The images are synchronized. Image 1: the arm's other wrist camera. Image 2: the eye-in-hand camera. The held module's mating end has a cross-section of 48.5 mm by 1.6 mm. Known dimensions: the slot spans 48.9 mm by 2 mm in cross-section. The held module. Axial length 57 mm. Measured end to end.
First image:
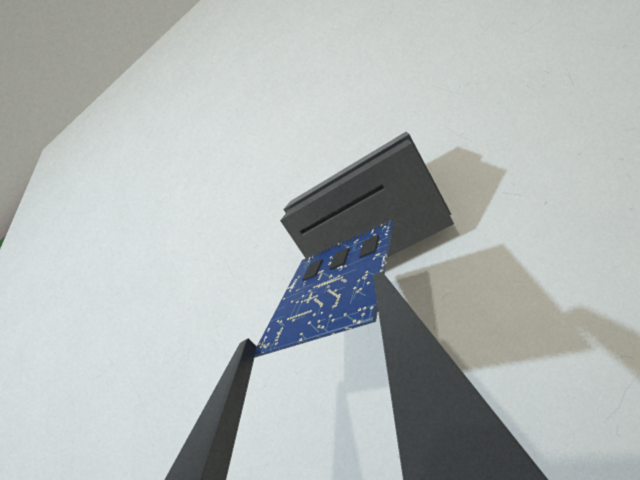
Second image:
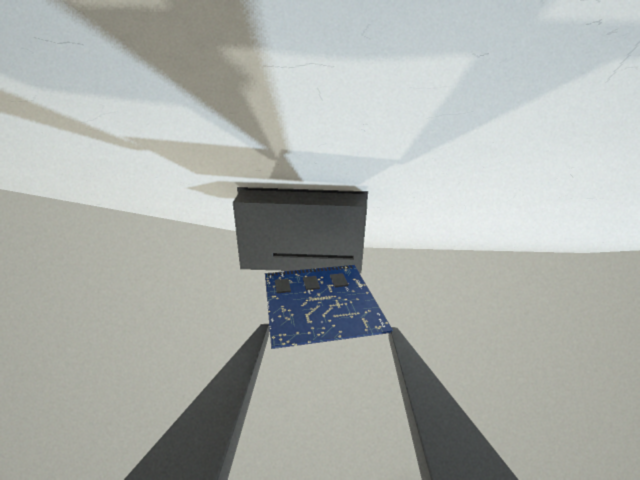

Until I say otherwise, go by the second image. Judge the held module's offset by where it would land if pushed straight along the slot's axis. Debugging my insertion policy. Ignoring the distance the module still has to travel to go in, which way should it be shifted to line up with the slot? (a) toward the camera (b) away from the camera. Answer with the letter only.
b

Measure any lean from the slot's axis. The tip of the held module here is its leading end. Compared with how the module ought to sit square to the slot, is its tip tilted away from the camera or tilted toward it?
Away from the camera

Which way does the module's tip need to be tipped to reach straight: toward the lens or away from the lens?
Toward the lens, by 7.1°.

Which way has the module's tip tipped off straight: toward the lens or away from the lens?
Away from the lens, by 7.1°.

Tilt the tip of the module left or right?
Right

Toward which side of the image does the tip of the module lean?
Left
